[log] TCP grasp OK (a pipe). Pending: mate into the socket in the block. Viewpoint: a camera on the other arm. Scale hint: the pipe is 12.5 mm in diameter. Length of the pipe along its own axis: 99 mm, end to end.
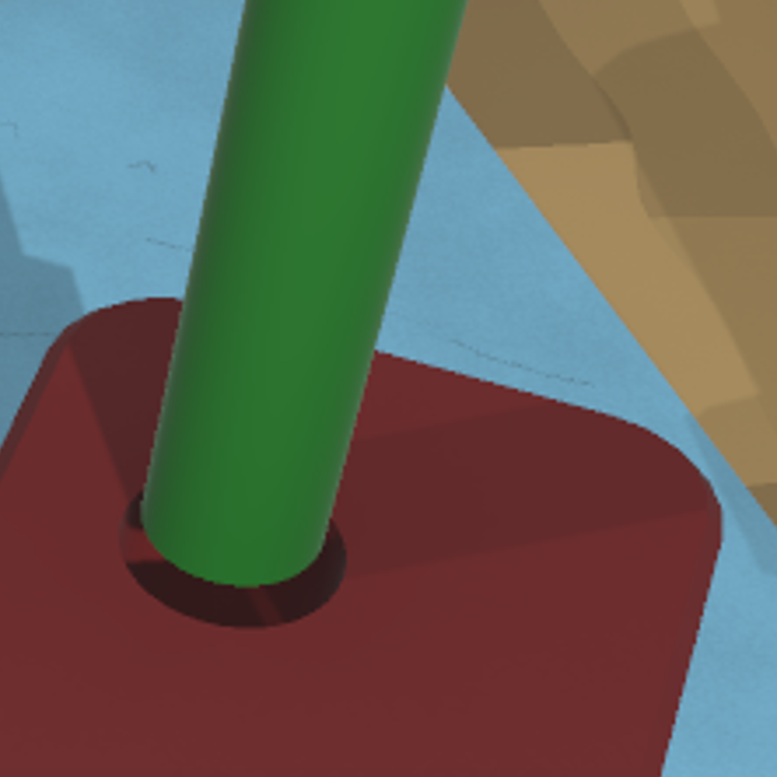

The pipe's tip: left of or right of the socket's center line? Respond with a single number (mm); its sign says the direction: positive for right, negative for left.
-0.4

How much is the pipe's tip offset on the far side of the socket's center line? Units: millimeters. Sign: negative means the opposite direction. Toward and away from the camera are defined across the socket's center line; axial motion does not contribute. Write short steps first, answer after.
Tip at [232, 520], socket at [232, 546]
Gap along the axis ≈ 1.0 mm
Pushed straight in, it lands at [230, 531]
Its miss has a component of 14.3 px away from the camera
Scale that way ≈ 10.13 px/mm
Offset = 14.3 / 10.13 = 1.4 mm
Final answer: +1.4
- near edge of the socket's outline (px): [213, 624]
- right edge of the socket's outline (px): [345, 570]
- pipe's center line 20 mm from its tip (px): [286, 294]
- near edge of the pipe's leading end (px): [218, 582]
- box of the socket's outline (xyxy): [119, 467, 345, 628]
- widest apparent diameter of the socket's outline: 230 px
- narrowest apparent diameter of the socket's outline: 157 px
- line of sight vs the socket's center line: 47°
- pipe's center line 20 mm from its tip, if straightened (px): [286, 294]
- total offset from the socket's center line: 1.5 mm
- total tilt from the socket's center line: 0°
